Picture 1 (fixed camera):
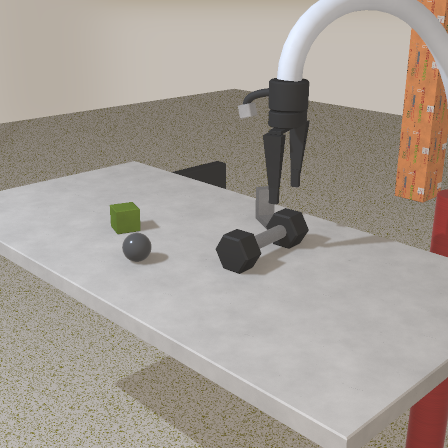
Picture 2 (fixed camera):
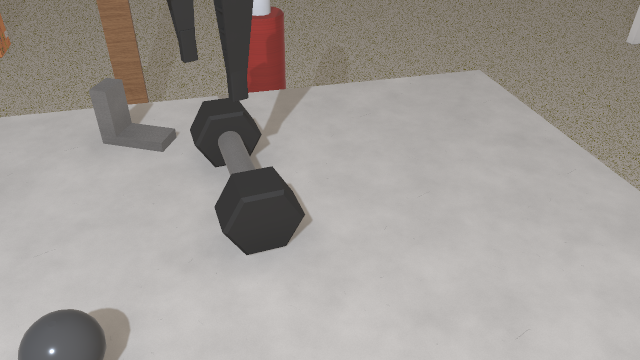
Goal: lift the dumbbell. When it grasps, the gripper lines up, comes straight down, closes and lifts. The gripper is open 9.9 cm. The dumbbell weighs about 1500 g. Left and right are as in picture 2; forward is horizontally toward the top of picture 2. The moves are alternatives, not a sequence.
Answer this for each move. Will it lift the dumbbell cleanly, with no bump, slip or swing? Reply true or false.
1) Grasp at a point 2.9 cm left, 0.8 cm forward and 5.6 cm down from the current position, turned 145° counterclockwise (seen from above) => false
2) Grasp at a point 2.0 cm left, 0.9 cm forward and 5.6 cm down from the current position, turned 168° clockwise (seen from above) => false
